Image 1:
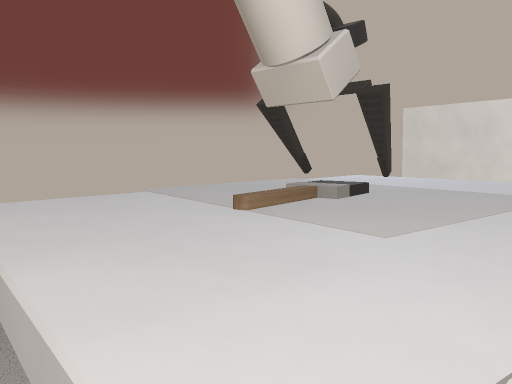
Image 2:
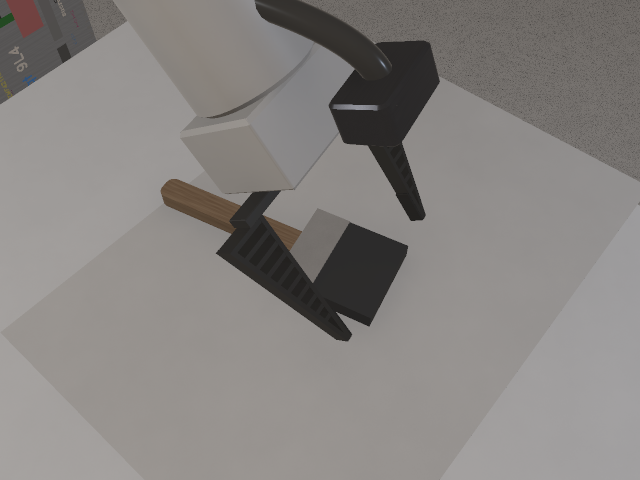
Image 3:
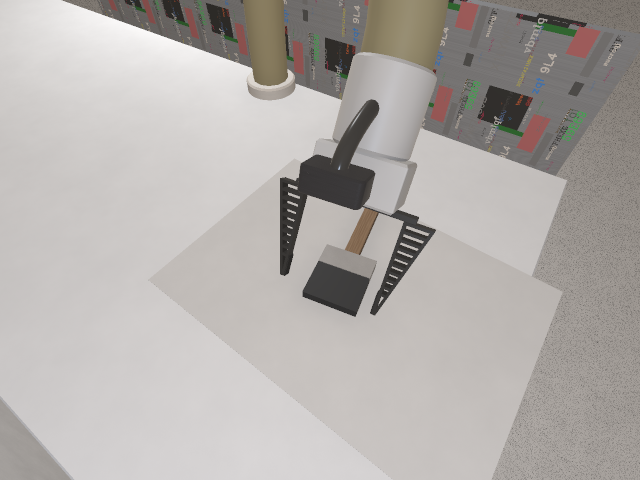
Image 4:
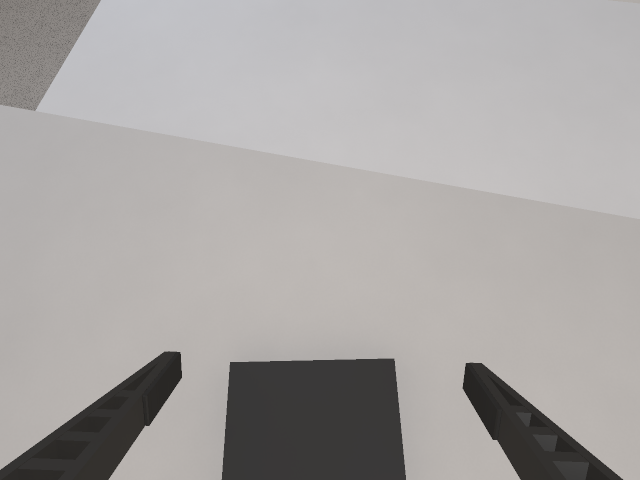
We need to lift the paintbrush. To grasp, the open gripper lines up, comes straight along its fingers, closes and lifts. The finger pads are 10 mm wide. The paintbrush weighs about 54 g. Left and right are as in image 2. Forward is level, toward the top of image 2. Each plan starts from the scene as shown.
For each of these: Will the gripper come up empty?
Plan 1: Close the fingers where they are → Yes.
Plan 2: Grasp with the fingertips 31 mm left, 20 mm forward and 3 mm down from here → Yes.
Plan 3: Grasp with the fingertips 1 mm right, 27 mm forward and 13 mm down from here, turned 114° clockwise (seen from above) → Yes.
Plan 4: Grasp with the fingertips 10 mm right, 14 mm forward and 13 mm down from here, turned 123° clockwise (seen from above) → Yes.
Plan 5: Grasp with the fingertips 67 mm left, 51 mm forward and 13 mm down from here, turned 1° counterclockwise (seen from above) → No.
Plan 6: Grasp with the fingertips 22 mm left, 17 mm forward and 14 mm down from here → No.
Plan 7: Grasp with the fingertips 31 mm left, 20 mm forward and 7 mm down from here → Yes.
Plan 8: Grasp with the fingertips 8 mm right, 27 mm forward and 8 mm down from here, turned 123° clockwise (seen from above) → Yes.
